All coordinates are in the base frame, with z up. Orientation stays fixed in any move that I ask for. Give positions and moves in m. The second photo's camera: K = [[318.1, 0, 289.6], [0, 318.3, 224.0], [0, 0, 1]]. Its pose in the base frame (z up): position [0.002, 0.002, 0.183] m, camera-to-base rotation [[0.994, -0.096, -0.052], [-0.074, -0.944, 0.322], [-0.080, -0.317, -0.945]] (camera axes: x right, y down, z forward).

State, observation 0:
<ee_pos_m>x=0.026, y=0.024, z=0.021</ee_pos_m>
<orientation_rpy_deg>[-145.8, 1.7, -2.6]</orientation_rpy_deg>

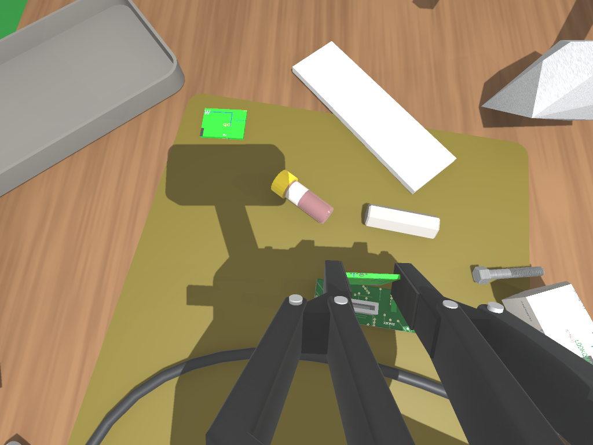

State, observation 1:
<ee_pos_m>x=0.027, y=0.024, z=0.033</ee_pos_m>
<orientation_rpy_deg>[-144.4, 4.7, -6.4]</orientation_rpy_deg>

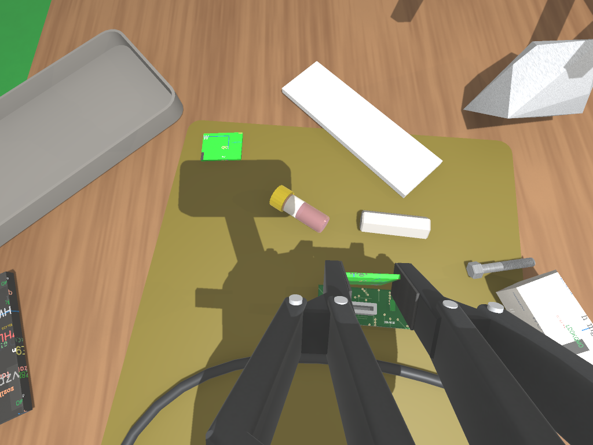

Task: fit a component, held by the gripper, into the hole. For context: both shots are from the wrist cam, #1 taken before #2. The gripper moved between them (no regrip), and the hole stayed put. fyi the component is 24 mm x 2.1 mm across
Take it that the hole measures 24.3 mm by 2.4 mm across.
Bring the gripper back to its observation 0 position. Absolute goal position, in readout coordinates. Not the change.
x=0.026, y=0.024, z=0.021
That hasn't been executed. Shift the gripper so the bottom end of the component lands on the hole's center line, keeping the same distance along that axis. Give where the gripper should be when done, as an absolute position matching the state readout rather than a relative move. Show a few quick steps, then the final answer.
Now at x=0.027, y=0.024, z=0.033
Move by x=-0.002, y=-0.011, z=0.000
x: 0.027 - 0.002 = 0.025
y: 0.024 - 0.011 = 0.013
z: 0.033 + 0.000 = 0.033
Final answer: x=0.025, y=0.013, z=0.033
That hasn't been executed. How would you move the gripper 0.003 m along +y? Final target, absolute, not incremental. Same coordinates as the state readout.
x=0.027, y=0.027, z=0.033
